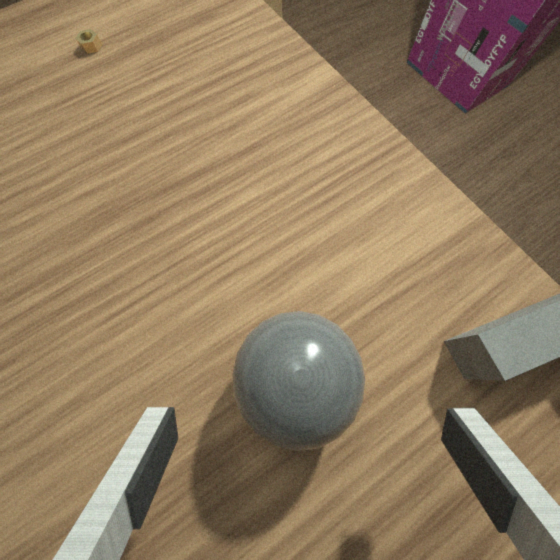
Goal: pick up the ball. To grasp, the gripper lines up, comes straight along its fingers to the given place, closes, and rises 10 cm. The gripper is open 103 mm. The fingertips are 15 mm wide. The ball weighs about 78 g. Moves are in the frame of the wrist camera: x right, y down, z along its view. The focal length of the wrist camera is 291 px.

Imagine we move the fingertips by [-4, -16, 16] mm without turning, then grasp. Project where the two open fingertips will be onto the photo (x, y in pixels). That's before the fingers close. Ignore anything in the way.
[181, 369] and [413, 369]

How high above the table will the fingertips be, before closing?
45 mm

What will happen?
It's held firmly, and lifts cleanly.

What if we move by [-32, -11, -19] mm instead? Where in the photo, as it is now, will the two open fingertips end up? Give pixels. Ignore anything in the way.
[58, 418] and [377, 419]
